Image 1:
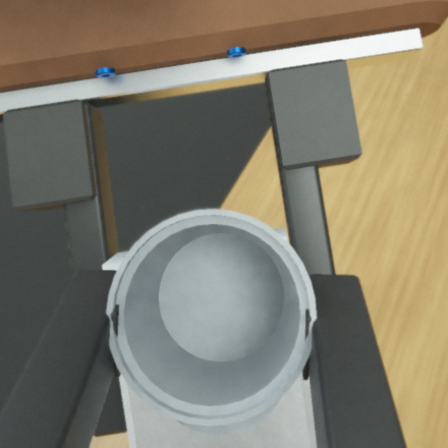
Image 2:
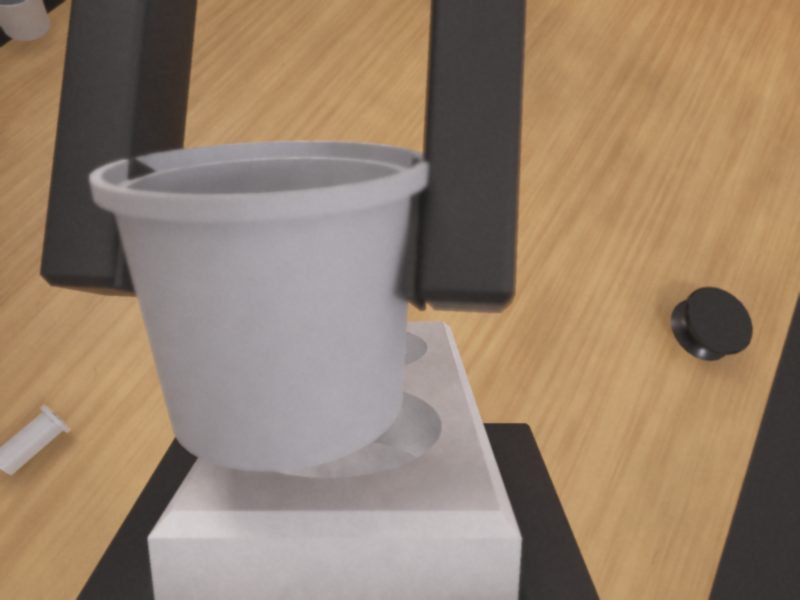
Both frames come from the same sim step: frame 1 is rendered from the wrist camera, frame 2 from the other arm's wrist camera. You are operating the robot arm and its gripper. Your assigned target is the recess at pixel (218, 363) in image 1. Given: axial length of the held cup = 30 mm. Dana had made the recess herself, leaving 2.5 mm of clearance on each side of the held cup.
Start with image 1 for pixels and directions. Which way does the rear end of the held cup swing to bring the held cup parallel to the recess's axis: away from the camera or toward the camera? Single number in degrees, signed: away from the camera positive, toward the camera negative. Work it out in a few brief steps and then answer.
If it were straight, the held cup would be seen about 15° from end-on
It's seen about 7° from end-on
Its rear end leans 15 - 7 = 8° toward the camera, so its leading end points away from the camera
Answer: 8

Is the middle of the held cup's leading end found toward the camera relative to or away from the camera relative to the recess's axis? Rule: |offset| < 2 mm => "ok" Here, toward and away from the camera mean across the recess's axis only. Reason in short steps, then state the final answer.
Image 1: leading end at (221, 295), recess at (218, 363)
Image 2: leading end at (290, 398), recess at (337, 422)
Let g be the gap along the axis, d the offset away from image 1's camera, and s the offset to the right in image 1
s ≈ -2.2 mm
In image 1 it looks -13.5 mm out along the axis: 0.35 g + 0.94 d + 0.02 s = -13.5
In image 2 it looks 3.3 mm out along the axis: 0.9 g + 0.39 d + 0.18 s = 3.3
Solving: g = 12.3 mm, d = -18.9 mm
Answer: Toward

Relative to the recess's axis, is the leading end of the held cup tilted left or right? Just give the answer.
Right
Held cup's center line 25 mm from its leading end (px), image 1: (213, 311)
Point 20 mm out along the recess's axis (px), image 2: (335, 303)
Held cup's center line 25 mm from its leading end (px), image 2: (271, 204)
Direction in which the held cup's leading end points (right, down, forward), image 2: [0.02, 0.93, 0.38]
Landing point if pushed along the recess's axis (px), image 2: (293, 484)
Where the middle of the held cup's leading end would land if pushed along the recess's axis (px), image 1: (224, 282)
